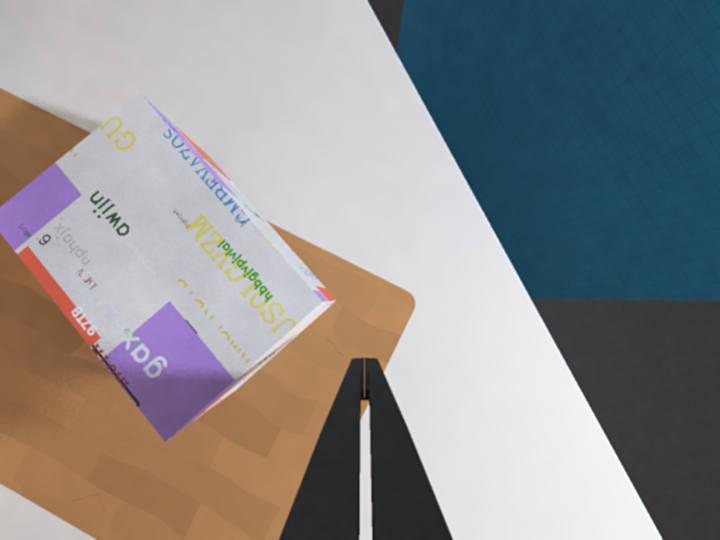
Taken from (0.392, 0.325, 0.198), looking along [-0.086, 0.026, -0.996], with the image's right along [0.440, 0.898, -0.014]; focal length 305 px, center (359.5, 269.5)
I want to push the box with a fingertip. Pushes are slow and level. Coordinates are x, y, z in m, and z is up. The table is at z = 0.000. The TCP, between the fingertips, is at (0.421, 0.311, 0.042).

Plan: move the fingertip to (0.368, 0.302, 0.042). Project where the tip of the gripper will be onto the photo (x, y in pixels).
(303, 273)

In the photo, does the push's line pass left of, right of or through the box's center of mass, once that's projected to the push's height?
Right of it

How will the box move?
It slides, and turns counterclockwise by about 10° (seen from above).

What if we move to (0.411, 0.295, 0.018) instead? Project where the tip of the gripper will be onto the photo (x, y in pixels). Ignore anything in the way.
(331, 349)
